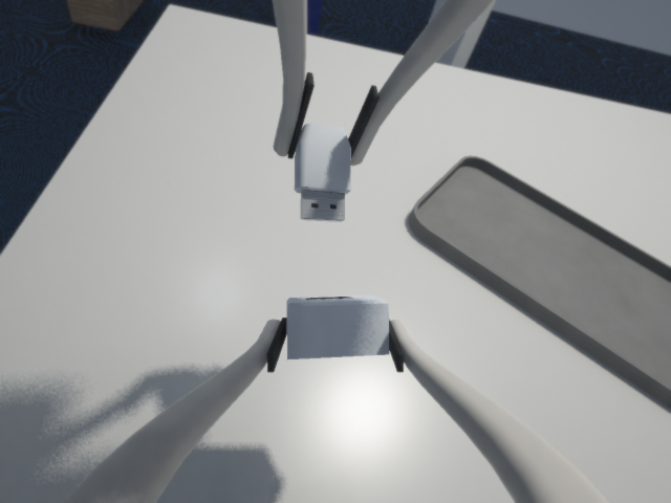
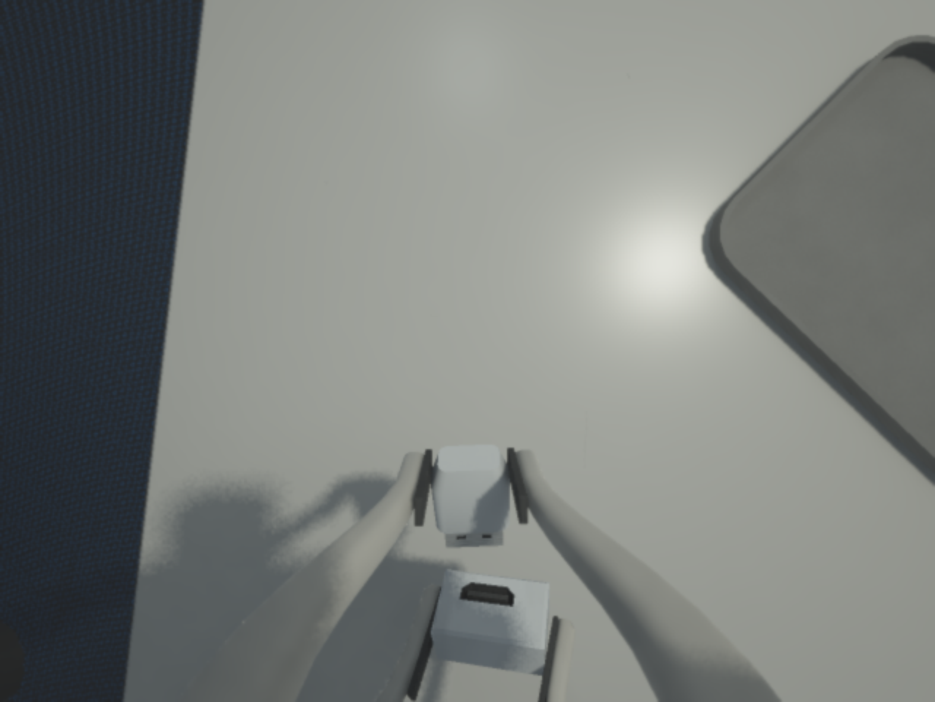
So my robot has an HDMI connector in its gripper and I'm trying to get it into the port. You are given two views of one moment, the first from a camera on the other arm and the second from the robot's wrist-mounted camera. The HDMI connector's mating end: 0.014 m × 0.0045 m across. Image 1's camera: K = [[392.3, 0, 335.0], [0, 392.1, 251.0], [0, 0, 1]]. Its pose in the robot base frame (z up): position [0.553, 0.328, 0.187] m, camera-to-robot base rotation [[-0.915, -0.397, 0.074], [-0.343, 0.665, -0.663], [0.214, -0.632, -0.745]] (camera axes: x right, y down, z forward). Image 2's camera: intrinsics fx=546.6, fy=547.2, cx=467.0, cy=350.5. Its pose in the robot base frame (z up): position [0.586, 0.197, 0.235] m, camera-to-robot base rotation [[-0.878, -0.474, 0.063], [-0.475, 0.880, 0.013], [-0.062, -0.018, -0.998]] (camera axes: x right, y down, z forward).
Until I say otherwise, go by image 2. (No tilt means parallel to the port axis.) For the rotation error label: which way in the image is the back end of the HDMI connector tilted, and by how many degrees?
Right, 2°
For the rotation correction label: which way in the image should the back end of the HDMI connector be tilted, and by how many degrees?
Left, 2°
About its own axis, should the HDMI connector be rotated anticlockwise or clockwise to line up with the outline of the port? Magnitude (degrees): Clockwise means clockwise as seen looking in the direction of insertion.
Clockwise, 11 degrees
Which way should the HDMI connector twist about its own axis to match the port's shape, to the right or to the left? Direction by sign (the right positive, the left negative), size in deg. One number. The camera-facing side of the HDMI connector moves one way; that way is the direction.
-11
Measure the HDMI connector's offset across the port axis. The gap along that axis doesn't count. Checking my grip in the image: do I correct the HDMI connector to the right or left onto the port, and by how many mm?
Right, 2 mm
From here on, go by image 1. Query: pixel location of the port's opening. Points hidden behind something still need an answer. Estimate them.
[328, 297]
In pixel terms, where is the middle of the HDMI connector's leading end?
[321, 220]
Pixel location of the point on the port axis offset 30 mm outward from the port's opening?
[326, 204]
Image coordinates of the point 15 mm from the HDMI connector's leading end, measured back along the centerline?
[322, 174]
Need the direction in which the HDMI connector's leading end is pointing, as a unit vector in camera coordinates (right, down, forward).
[-0.01, 1.00, -0.03]
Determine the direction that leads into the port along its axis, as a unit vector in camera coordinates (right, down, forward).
[0.02, 1.00, -0.02]
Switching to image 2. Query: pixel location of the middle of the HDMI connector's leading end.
[474, 539]
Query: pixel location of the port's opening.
[487, 593]
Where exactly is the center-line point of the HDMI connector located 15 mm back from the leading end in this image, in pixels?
[471, 500]
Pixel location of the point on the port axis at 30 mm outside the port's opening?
[479, 527]
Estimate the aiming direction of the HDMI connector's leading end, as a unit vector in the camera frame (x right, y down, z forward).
[0.05, 0.80, 0.59]
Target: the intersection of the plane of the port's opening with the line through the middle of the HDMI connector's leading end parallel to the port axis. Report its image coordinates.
[481, 593]
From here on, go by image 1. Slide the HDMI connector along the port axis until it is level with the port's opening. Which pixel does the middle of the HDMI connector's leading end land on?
[323, 298]
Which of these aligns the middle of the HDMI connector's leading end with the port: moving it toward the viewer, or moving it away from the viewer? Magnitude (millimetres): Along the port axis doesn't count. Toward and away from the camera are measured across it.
0 mm
